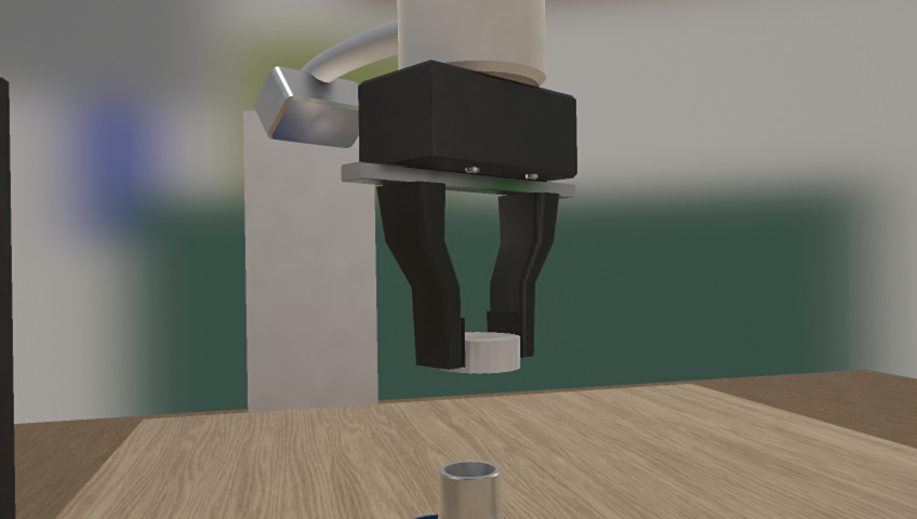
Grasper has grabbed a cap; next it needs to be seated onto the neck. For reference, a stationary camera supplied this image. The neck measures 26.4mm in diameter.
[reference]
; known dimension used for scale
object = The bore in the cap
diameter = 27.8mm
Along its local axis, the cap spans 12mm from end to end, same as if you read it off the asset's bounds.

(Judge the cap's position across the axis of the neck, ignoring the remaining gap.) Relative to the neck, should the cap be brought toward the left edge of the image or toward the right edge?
It should be brought toward the left edge.
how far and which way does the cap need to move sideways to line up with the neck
4.3 mm left
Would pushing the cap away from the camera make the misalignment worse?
No
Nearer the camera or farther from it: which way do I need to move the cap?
Farther from it.
